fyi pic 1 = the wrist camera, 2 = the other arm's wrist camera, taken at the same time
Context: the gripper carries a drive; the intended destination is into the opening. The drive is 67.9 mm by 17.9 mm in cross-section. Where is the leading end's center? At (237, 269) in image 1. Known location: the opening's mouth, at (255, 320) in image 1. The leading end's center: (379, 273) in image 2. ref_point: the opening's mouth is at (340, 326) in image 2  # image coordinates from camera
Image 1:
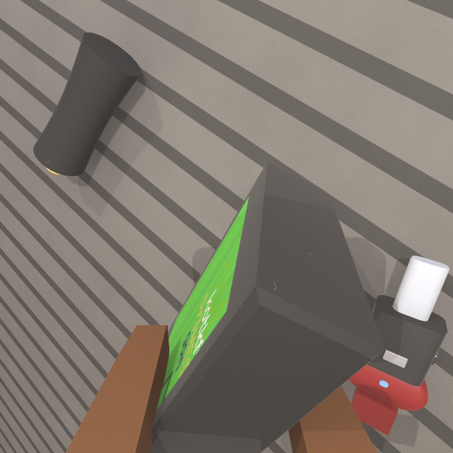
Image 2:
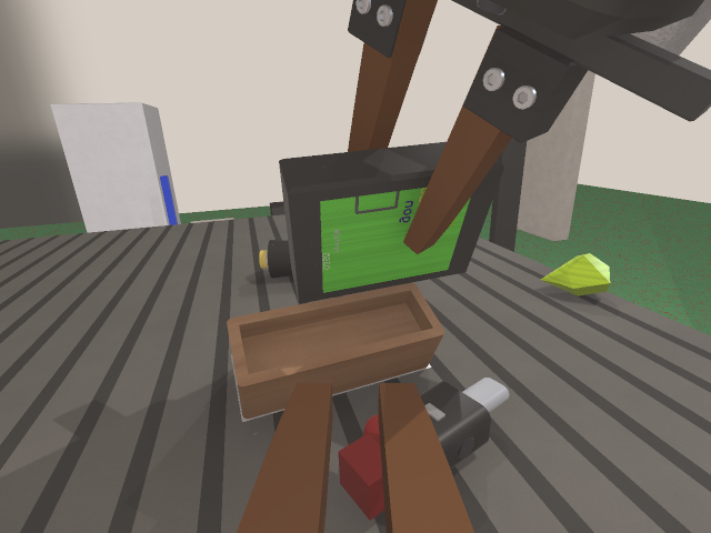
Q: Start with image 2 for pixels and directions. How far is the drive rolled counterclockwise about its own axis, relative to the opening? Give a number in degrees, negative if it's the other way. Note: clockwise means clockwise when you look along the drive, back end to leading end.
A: -4.8
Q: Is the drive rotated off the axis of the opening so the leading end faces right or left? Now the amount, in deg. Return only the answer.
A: 5.1° right
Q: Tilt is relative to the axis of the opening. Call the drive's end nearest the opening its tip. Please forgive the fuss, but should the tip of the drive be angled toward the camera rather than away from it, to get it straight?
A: Yes
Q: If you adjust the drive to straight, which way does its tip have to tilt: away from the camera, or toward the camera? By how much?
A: Toward the camera, 2.3 degrees
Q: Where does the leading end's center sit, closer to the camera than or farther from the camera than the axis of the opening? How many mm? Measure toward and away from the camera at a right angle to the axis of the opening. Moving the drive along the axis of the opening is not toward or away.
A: 24.3 mm farther
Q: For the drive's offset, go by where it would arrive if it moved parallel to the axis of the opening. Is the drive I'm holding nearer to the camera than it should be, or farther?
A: It's farther than it should be.
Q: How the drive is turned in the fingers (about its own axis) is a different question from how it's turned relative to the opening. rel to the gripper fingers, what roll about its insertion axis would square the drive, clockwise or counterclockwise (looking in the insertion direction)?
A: counterclockwise
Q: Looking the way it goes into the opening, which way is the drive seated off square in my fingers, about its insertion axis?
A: Clockwise
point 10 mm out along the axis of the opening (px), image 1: (255, 340)
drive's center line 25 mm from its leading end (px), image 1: (225, 331)
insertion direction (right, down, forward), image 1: [0.11, -0.40, 0.91]
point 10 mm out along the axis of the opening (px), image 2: (343, 309)
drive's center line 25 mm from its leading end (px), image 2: (385, 225)
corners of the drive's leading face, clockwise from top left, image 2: (295, 273), (444, 247), (460, 272), (302, 302)
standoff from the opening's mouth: 8.1 mm
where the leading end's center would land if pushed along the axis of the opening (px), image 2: (375, 286)
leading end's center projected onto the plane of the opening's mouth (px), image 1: (238, 256)
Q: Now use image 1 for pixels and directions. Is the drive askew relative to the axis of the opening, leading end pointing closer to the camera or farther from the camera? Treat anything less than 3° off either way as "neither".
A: closer
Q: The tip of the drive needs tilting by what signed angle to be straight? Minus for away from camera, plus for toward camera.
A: -5.0°
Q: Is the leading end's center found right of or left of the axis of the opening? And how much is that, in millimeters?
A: 6.9 mm left
